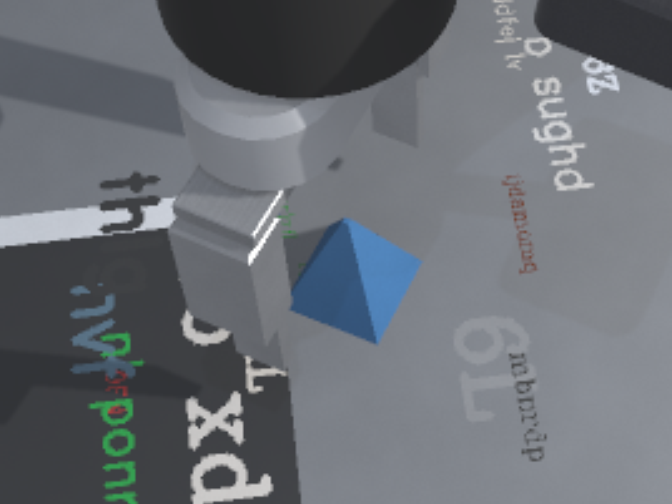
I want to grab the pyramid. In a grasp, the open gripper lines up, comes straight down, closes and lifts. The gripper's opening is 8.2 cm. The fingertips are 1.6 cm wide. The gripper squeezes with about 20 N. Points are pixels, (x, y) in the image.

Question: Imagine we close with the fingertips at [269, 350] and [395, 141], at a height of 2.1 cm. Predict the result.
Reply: It's held firmly, and lifts cleanly.
